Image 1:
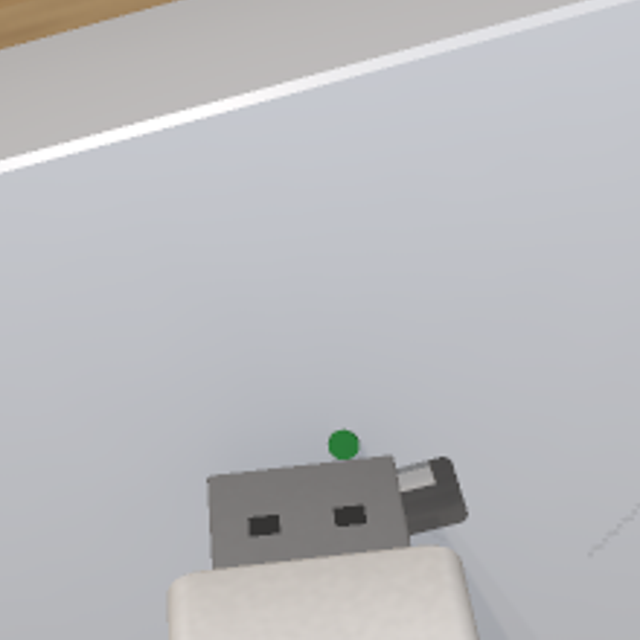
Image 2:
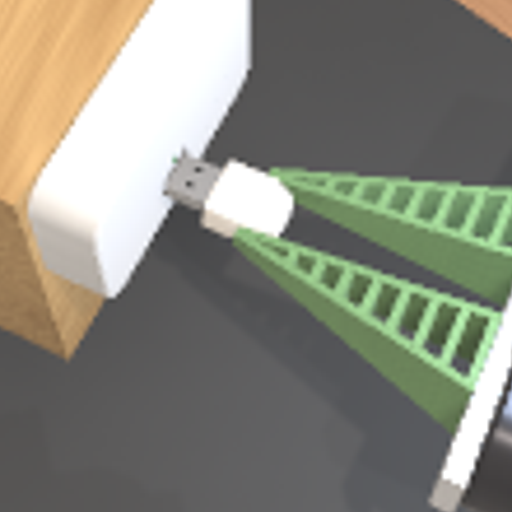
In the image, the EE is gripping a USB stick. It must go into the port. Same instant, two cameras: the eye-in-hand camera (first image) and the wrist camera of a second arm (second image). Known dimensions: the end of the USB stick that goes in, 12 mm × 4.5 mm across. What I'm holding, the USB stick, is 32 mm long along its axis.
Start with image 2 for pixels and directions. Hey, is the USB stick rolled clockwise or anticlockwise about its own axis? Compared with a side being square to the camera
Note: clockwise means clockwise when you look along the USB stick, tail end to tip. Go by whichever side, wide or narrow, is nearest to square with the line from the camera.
Clockwise
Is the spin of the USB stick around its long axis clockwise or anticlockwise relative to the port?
Clockwise
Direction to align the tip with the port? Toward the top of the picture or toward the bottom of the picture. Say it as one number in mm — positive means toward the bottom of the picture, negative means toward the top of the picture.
-1.5
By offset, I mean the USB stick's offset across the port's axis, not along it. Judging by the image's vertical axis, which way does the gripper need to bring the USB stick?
Up
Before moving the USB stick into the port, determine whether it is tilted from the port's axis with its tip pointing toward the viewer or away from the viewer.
Toward
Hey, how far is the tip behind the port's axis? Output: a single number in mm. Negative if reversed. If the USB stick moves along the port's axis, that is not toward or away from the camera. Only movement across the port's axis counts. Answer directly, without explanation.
-4.6
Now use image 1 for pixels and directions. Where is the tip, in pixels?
(303, 492)
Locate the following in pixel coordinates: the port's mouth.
(365, 511)
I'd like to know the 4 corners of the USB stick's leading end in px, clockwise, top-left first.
(206, 473), (393, 452), (398, 510), (213, 531)
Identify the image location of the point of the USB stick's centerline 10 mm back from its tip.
(316, 598)
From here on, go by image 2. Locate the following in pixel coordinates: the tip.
(173, 173)
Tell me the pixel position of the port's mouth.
(175, 168)
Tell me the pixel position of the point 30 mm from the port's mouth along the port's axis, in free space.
(278, 213)
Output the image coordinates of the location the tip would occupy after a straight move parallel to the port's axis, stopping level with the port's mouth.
(169, 171)
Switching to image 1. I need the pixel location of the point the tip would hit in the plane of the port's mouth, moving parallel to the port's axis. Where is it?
(302, 479)
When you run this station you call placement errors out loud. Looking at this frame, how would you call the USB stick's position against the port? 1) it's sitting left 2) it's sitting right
1
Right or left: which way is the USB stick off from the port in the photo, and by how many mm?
Left, 3.9 mm
